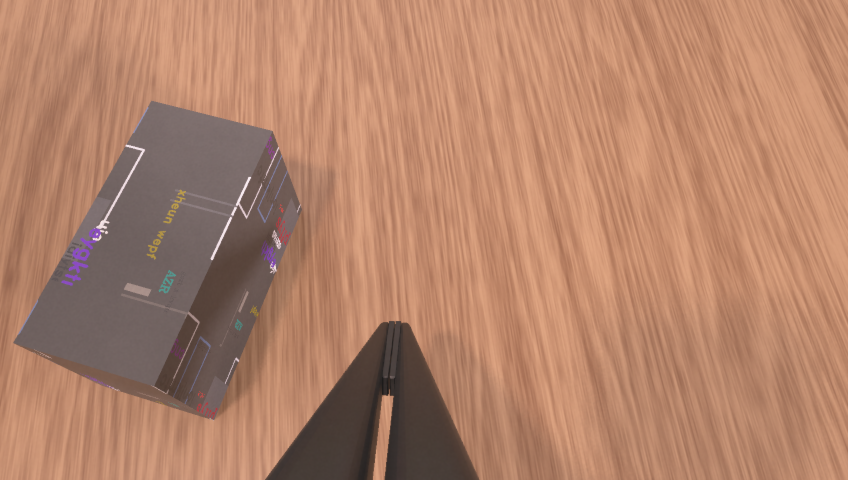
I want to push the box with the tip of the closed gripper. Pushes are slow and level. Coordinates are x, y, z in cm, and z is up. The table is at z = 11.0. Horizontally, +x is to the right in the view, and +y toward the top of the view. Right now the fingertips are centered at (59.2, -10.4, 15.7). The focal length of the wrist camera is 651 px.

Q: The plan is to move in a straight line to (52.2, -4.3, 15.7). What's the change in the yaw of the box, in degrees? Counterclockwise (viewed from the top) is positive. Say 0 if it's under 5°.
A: 37

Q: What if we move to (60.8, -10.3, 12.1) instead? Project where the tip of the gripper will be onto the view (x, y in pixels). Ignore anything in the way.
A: (451, 359)

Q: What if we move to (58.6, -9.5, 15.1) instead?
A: (376, 304)

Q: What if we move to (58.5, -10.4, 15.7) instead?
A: (371, 329)
